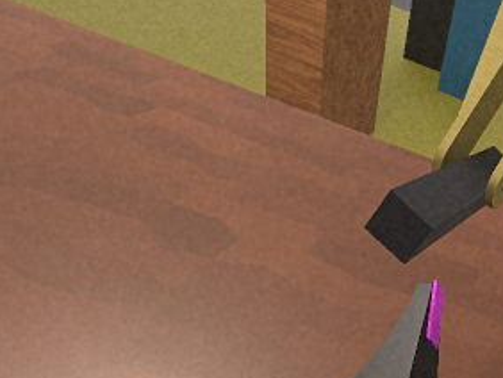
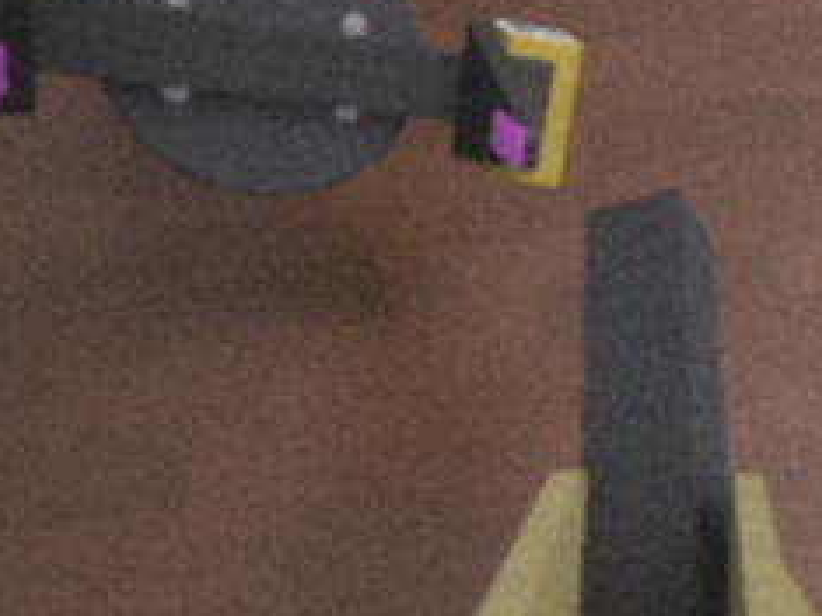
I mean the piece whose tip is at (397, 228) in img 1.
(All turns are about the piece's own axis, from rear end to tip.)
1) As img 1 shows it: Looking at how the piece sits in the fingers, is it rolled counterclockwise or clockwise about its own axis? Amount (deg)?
clockwise, 20°

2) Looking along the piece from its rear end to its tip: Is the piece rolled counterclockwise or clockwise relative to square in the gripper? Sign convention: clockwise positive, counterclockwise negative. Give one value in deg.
-20

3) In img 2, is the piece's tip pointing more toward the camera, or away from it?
away

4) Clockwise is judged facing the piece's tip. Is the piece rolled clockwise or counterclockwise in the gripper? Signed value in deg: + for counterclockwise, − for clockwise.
-20
